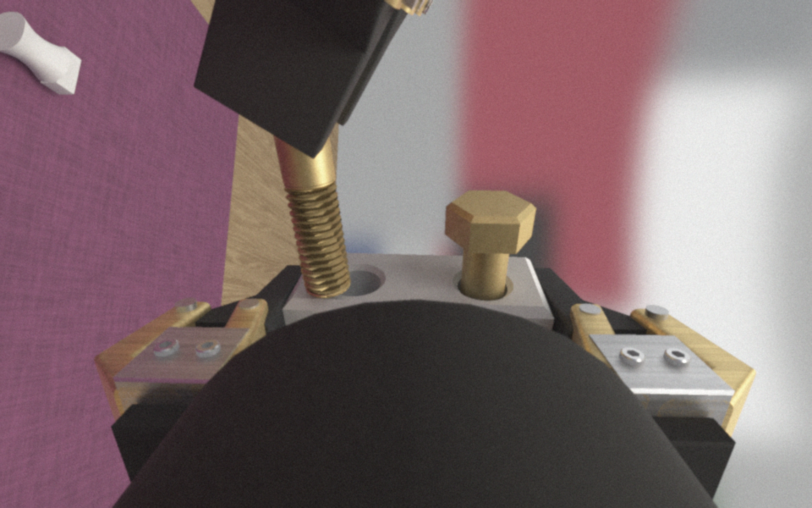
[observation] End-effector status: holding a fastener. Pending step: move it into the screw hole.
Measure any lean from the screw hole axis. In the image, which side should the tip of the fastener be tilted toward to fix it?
Left

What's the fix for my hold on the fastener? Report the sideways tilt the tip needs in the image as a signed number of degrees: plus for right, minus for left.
-2°

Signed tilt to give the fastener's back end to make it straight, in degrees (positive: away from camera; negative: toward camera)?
-3°

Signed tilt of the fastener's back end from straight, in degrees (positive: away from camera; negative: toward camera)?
+3°

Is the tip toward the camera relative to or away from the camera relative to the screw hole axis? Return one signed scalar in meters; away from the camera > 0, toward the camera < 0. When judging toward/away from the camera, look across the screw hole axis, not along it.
-0.0048

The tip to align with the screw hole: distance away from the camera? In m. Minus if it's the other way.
0.0048
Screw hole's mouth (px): (356, 279)
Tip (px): (328, 286)
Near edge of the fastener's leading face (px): (328, 298)
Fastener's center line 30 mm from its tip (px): (308, 172)
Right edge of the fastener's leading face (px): (350, 283)
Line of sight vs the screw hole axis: 57 degrees
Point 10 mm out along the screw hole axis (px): (353, 247)
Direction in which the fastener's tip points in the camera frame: [0.06, 0.89, 0.46]
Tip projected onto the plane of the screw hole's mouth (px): (329, 292)
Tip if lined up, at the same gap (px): (355, 273)
